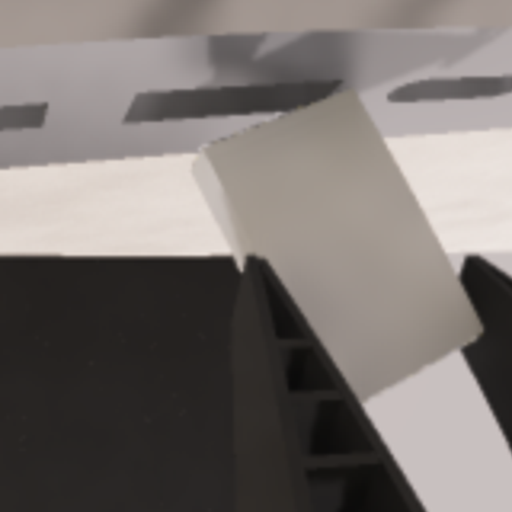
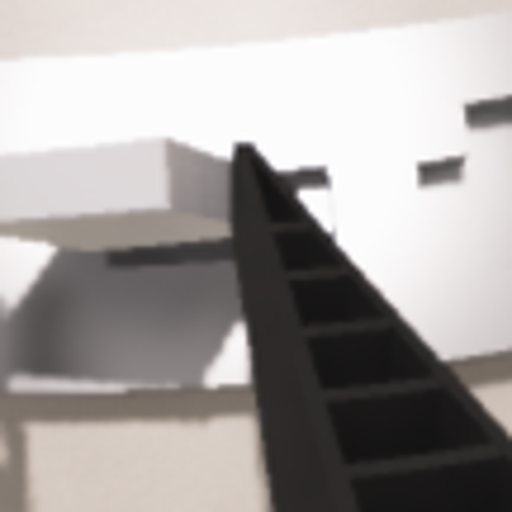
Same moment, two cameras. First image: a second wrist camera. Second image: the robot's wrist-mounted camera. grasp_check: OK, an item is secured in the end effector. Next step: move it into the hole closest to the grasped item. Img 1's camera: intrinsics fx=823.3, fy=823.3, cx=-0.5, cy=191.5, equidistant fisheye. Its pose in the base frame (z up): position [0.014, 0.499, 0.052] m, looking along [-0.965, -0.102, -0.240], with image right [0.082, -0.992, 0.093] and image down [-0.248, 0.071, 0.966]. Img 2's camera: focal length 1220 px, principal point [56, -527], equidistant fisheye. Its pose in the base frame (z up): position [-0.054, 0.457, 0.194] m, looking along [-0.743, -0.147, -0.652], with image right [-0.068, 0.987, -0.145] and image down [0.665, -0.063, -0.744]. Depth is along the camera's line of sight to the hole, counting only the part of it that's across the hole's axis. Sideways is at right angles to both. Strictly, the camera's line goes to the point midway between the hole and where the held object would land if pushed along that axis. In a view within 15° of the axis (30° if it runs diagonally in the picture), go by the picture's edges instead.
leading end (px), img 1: [272, 126]
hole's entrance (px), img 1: [232, 101]
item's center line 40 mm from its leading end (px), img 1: [394, 362]
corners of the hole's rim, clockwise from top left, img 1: [136, 92], [344, 80], [312, 110], [121, 123]
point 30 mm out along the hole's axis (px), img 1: [263, 296]
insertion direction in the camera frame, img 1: [-0.09, -0.97, 0.24]
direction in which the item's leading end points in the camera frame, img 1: [-0.37, -0.86, 0.34]
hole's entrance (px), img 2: [219, 217]
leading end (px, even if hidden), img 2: [178, 214]
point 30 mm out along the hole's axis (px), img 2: [212, 163]
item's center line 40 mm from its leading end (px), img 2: [59, 186]
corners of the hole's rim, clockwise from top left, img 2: [105, 181], [329, 163], [337, 250], [106, 268]
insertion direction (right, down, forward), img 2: [0.14, 0.74, 0.65]
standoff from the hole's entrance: 4.5 mm
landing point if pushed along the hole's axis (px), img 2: [180, 221]
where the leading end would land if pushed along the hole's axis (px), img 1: [266, 99]
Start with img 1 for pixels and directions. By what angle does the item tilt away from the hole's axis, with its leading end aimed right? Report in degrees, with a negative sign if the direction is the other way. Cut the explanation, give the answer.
-18
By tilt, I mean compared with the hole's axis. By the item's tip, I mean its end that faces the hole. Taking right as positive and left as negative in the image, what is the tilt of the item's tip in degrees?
-18°
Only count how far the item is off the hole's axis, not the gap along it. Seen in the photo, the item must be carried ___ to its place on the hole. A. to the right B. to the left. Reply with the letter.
B
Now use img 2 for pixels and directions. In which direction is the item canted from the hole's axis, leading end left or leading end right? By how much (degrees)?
right, 17 deg
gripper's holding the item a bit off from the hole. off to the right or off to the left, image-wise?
to the left
